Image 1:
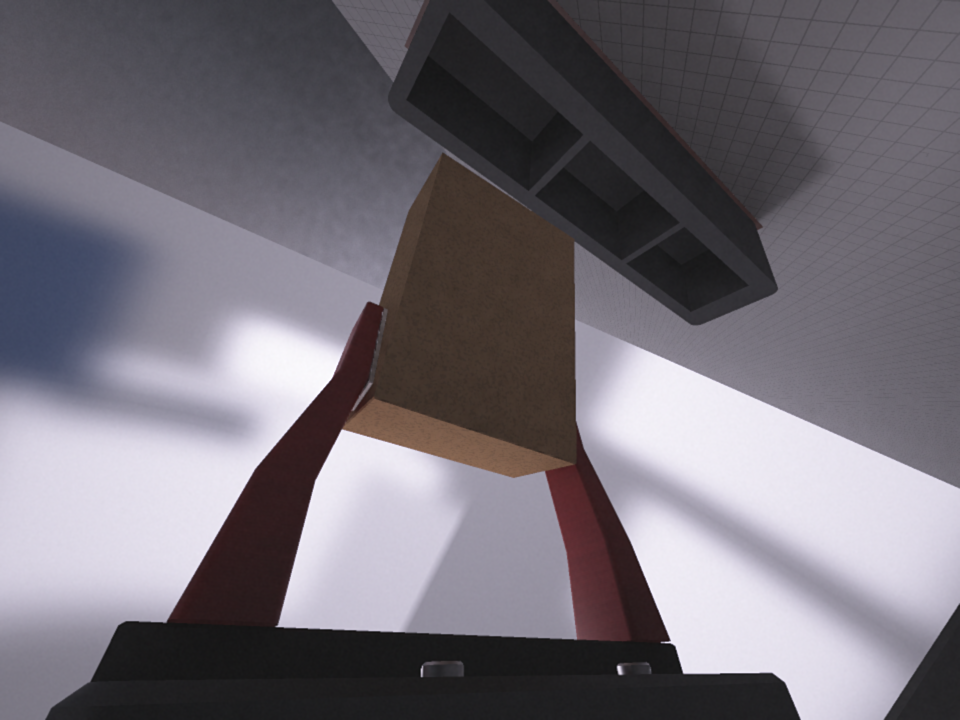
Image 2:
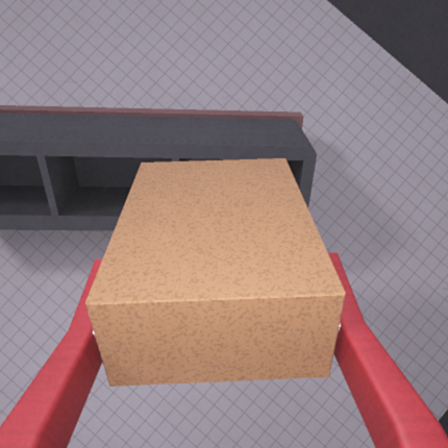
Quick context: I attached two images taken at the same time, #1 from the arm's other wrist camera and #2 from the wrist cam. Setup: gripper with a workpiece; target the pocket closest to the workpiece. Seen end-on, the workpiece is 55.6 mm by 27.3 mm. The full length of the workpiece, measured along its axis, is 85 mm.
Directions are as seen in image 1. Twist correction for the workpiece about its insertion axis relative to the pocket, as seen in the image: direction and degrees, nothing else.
clockwise 3°

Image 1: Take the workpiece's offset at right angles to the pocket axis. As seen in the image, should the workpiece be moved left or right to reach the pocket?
Left

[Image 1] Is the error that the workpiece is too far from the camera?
Yes

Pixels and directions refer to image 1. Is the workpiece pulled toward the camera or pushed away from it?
pushed
